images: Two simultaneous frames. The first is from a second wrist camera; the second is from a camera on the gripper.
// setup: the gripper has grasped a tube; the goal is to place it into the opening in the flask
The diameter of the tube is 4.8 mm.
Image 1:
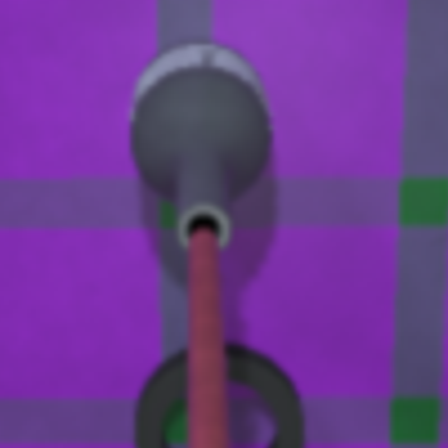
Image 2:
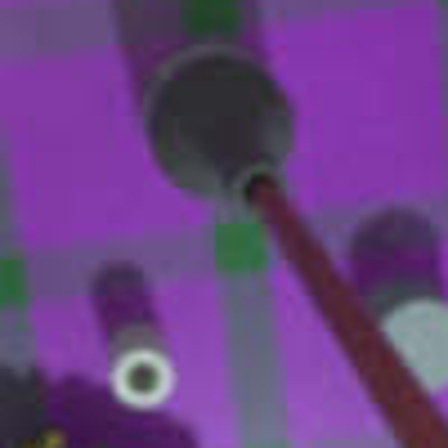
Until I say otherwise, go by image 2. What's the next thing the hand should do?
It's lined up and straight, so push it straight in.
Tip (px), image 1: (203, 245)
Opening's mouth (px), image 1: (203, 230)
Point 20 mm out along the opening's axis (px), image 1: (205, 274)
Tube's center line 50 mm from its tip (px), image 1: (207, 374)
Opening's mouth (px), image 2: (261, 191)
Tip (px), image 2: (267, 197)
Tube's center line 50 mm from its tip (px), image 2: (330, 292)
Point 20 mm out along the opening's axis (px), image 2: (282, 222)
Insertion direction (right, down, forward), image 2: [-0.04, -0.23, 0.97]
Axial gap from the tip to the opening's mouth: 6 mm
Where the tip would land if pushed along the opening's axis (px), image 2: (262, 189)
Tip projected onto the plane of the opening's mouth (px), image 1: (203, 232)
